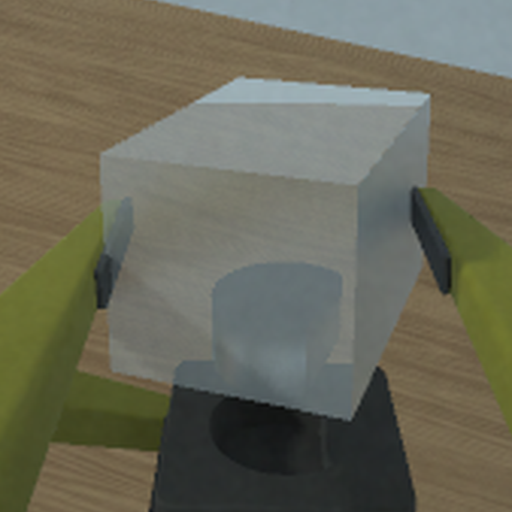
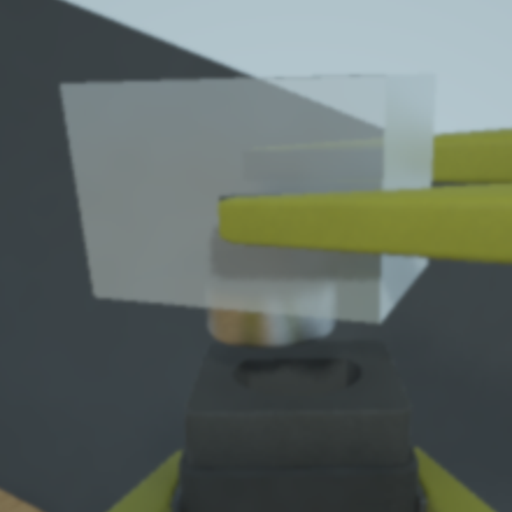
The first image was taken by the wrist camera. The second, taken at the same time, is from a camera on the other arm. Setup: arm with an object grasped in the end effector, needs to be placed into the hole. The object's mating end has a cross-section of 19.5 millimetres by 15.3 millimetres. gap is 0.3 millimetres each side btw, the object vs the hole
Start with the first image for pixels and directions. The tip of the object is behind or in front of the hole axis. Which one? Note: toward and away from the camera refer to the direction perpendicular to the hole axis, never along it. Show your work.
The first image: tip at x=284, y=361, hole at x=283, y=424
The second image: tip at x=272, y=326, hole at x=297, y=371
Let g be the gap along the axis, d the offset away from the first image's camera, and s the offset to the right in the first image
s ≈ -0.3 mm
In the first image it looks 8.1 mm out along the axis: 0.81 g + 0.58 d = 8.1
In the second image it looks -3.7 mm across the axis (right is positive): -1.0 d + 0.06 s = -3.7
Solving: g = 7.4 mm, d = 3.7 mm
=> Behind

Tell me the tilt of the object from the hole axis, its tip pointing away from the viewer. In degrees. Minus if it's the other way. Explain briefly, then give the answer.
Tip at x=284, y=361
30 mm back along its center line: x=286, y=149
If it were straight, that would be at x=296, y=150
The difference has a component of 1.2 px away from the viewer
At about 2.53 px/mm, that's 1.2 / 2.53 = 0.5 mm
Its back end leans asin(0.5 / 30) = 1° that way, so its tip points toward the viewer
=> -1

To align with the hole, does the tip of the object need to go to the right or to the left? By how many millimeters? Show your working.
Tip at x=284, y=361, hole at x=283, y=424
Gap along the axis ≈ 7.3 mm
Pushed straight in, it lands at x=282, y=408
Its miss has a component of 2.5 px to the left
Scale that way ≈ 7.39 px/mm
Offset = 2.5 / 7.39 = 0.3 mm
=> 0.3 mm right

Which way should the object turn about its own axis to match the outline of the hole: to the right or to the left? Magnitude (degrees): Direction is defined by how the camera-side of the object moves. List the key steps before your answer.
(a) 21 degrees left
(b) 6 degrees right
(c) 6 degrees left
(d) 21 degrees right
Across its tip, its midline runs from x=235, y=351 to x=336, y=370
Matched to the hole, that would run from x=230, y=361 to x=338, y=360
So it's rolled about 21° to the left
=> d
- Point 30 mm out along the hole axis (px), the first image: x=295, y=216
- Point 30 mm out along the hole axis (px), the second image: x=295, y=167
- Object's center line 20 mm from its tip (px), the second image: x=266, y=188
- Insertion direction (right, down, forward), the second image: [0.01, 0.92, 0.38]
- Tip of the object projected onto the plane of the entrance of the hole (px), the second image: x=273, y=371
